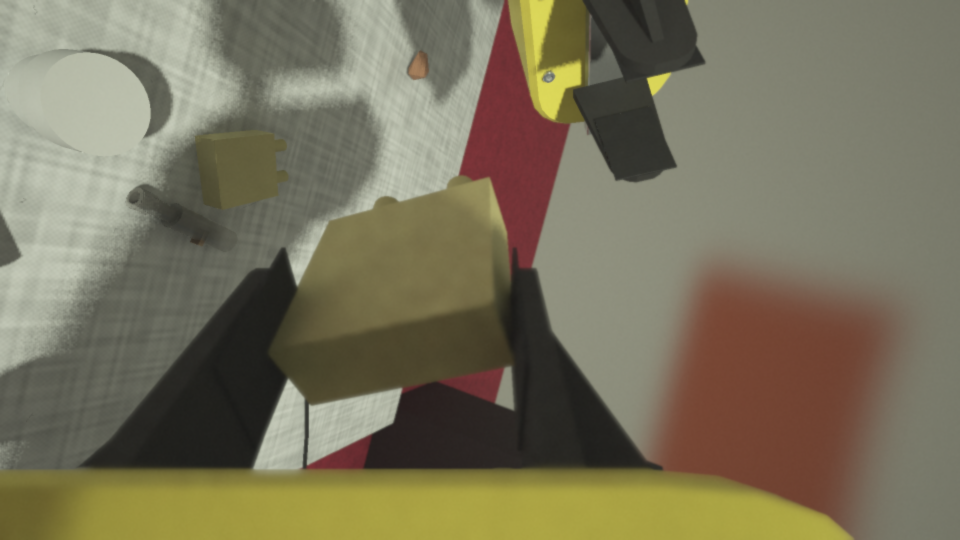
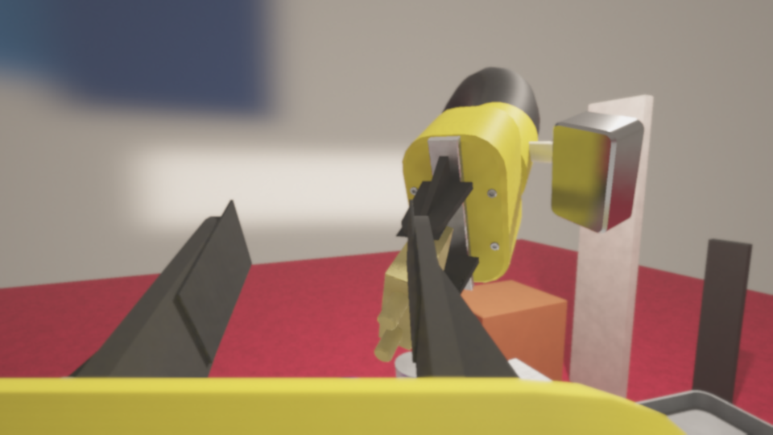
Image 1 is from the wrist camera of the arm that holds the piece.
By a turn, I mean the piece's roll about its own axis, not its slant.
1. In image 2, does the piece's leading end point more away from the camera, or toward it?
toward

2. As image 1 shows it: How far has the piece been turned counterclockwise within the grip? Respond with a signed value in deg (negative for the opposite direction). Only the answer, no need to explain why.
17

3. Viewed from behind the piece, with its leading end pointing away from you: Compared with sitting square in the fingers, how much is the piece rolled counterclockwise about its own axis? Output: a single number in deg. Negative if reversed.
17
